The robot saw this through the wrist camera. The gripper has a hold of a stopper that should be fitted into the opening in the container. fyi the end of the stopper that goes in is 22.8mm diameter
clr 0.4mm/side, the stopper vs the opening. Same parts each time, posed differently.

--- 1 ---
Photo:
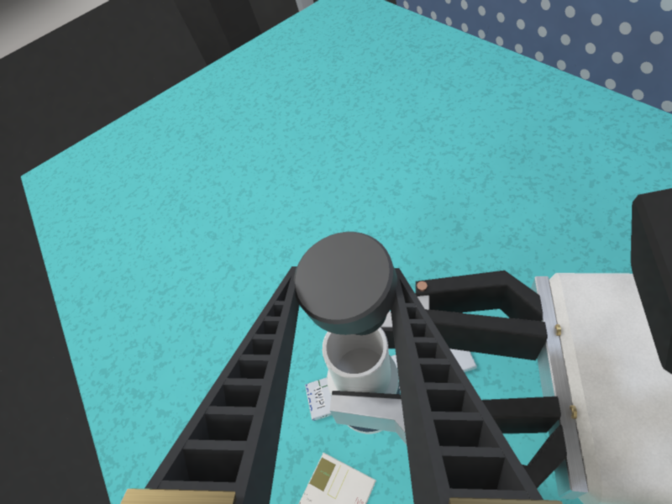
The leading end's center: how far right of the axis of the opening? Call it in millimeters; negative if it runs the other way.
5.9
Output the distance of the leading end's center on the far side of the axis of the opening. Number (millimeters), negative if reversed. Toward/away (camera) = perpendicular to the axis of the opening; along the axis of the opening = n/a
0.5
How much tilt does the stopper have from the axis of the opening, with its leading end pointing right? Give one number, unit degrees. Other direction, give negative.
9
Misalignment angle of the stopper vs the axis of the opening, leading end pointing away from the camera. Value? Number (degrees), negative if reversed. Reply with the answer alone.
3

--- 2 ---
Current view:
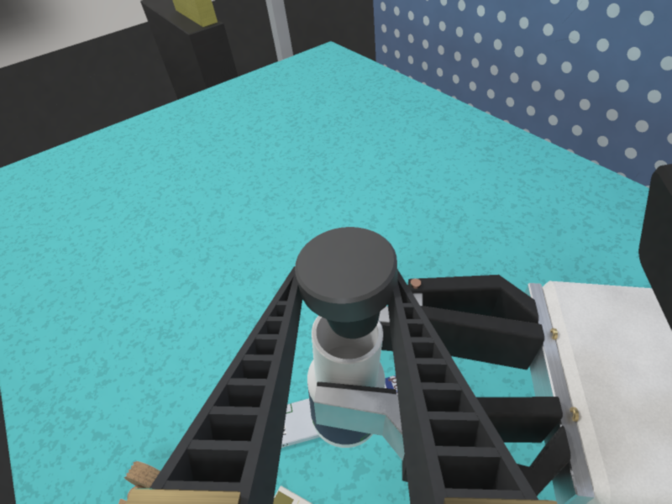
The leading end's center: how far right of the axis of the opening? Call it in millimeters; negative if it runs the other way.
2.2
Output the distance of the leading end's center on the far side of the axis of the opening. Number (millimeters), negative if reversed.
-1.4
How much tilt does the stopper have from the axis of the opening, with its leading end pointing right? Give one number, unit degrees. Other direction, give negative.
6
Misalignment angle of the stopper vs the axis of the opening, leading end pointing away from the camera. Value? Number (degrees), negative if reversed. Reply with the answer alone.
0

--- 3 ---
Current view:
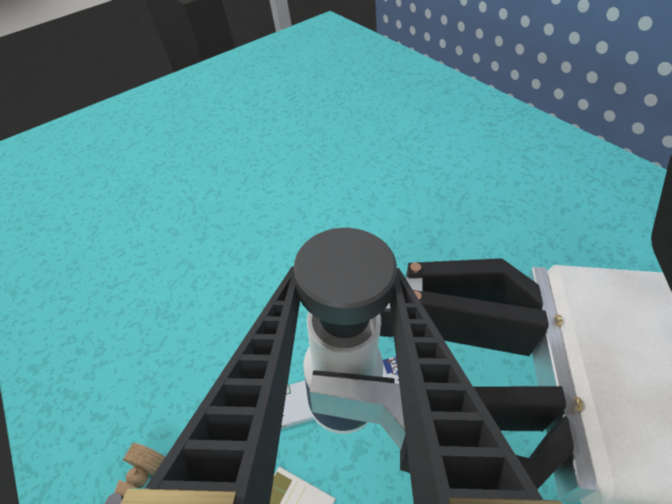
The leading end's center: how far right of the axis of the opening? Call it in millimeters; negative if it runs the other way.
0.2
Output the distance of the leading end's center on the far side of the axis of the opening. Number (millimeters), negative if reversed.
-0.3
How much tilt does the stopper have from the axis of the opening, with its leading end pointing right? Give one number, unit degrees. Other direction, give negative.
0
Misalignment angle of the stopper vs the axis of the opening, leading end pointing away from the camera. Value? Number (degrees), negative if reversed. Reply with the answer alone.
0

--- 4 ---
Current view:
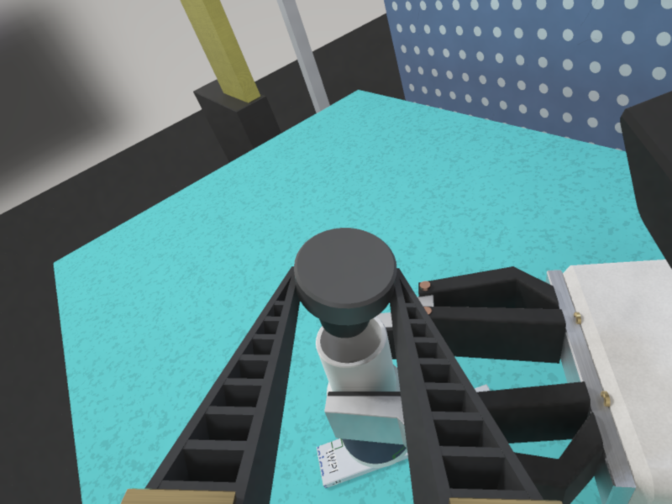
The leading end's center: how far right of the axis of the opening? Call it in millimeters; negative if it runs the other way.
-0.1
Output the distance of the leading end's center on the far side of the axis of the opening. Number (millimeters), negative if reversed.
0.3
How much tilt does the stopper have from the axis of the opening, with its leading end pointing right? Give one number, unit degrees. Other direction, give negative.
-9
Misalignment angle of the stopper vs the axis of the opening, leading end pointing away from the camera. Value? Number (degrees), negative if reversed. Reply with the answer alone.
12

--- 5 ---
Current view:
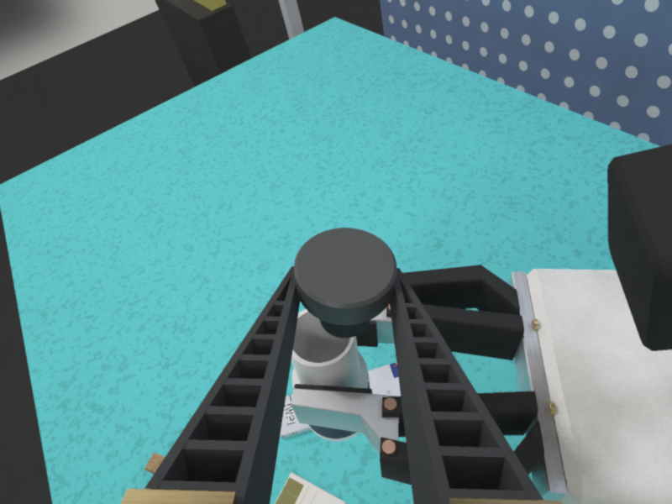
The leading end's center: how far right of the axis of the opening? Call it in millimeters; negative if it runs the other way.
10.2
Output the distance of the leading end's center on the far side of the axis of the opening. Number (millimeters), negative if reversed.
-1.8
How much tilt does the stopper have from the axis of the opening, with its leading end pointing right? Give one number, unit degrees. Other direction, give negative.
-5
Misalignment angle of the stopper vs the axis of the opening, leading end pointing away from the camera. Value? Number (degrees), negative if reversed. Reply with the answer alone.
1
